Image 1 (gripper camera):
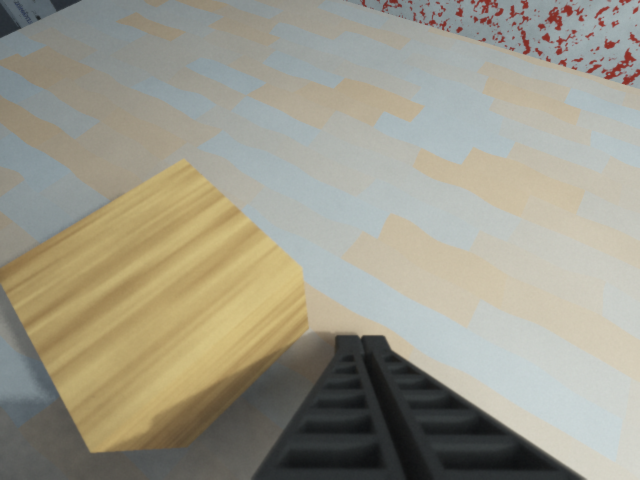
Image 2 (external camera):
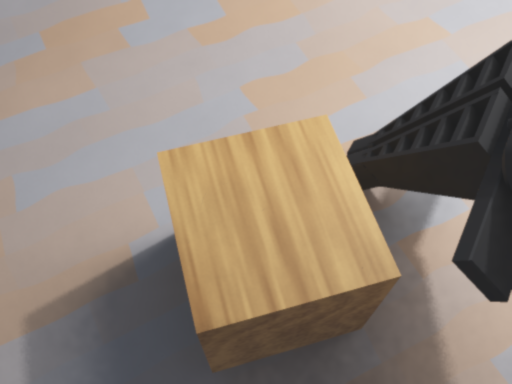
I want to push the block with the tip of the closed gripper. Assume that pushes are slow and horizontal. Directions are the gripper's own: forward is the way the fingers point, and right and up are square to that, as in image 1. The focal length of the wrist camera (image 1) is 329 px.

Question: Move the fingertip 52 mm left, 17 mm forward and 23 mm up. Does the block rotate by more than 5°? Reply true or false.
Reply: true
